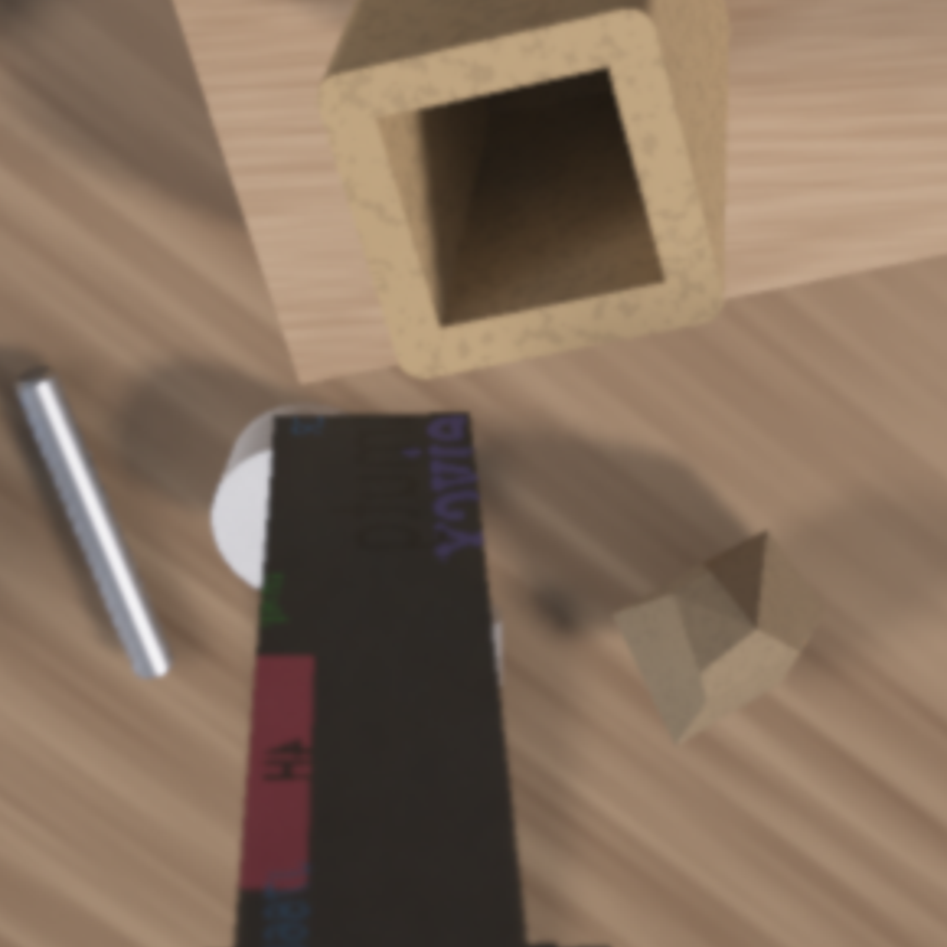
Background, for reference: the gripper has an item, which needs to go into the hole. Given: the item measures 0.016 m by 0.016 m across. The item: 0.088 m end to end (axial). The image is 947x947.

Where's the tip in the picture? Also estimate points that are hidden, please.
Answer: (373, 502)

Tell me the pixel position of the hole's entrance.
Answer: (521, 200)

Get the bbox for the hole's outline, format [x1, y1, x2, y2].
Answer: [375, 65, 666, 328]

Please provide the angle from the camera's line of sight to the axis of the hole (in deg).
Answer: 23.8

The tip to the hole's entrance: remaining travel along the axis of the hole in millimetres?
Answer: 16.1 mm

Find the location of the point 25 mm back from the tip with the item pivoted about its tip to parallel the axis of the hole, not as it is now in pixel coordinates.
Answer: (328, 673)

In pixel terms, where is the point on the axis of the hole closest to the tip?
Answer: (505, 282)

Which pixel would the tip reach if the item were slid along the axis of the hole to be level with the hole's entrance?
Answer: (397, 410)

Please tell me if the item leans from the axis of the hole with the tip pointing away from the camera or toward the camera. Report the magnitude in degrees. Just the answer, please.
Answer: 7.0 deg away

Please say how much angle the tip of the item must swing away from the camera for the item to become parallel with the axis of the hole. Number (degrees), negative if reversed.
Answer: -7.0

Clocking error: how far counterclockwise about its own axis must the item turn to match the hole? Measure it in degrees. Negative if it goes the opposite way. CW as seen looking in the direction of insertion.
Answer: +15.0

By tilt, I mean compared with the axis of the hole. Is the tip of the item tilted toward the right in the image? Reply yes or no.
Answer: no

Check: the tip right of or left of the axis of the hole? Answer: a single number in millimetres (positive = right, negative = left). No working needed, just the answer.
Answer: -6.3

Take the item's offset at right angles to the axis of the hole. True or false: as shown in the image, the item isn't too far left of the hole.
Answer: False

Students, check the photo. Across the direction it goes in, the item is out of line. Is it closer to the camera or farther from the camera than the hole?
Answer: Farther

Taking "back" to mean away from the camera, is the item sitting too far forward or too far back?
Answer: too far back
